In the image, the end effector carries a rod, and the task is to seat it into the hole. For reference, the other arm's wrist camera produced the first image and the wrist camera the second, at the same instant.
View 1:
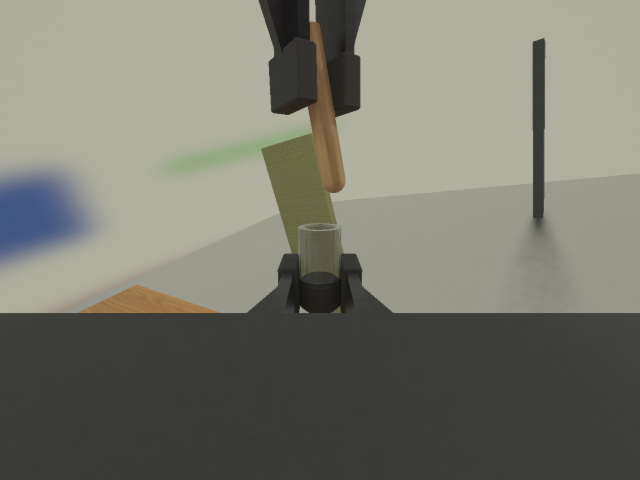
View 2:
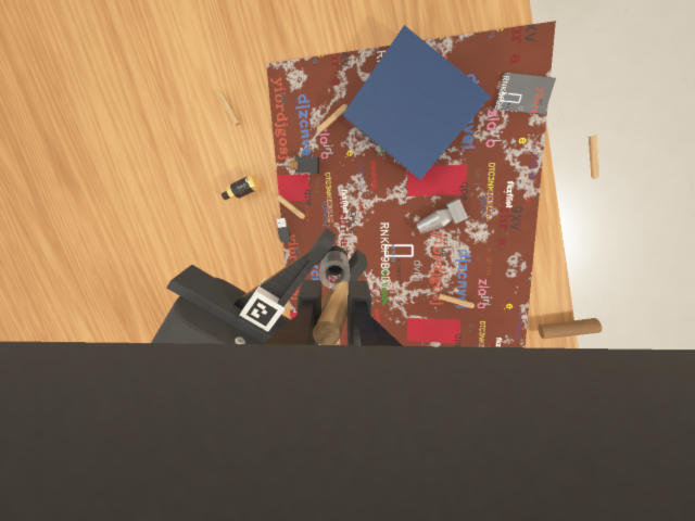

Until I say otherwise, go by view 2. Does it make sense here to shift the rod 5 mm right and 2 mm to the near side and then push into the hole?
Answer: Not yet. That move goes the wrong way. Tilt the rod's back end 8° right and 7° to the far side, pivoting on its tip. Move the rod 5 mm left and 2 mm to the near side. Then push it straight in.
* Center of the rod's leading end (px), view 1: (335, 192)
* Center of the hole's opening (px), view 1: (319, 226)
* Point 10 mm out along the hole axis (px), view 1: (319, 194)
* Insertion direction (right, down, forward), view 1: [0.00, 0.98, 0.22]
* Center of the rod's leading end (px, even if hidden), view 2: (345, 288)
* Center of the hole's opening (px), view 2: (334, 275)
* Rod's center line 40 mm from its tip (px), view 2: (329, 326)
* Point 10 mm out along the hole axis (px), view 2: (334, 283)
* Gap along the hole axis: 11 mm
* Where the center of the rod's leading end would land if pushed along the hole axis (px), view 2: (345, 279)
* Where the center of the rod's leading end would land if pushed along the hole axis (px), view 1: (335, 226)
